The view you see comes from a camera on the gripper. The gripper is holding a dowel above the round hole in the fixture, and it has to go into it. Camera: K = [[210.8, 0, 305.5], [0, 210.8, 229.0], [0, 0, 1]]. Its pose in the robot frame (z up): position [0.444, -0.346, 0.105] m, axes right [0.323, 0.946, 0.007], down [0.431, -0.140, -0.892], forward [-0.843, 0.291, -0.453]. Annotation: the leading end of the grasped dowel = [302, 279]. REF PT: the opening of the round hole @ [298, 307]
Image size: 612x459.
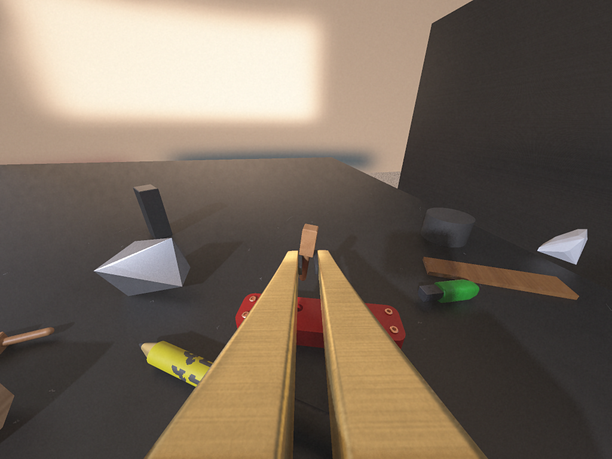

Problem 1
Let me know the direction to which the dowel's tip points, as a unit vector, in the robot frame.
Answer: [-0.03, -0.12, -0.99]

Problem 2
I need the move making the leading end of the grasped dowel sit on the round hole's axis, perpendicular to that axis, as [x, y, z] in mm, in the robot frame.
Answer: [11.9, -6.4, 0.0]

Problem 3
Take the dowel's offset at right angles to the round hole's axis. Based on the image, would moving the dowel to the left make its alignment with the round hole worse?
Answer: No

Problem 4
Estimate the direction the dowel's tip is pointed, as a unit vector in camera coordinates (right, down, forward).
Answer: [-0.13, 0.89, 0.44]

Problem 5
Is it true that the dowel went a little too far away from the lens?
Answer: Yes

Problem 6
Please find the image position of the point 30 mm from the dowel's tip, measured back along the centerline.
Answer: [309, 236]

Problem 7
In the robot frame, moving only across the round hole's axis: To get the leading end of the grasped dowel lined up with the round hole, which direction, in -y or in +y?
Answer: -y

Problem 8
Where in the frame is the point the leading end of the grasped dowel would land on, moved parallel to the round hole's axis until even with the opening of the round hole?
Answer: [302, 291]

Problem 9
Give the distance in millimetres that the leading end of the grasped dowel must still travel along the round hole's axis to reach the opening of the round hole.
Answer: 8.8 mm

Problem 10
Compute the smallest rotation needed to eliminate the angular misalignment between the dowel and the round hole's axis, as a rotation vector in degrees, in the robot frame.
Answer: [7, -2, 0]

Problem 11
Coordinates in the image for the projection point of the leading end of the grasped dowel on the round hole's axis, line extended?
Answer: [298, 296]

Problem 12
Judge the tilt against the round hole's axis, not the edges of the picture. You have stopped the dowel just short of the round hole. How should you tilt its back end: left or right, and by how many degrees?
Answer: Left, 7°
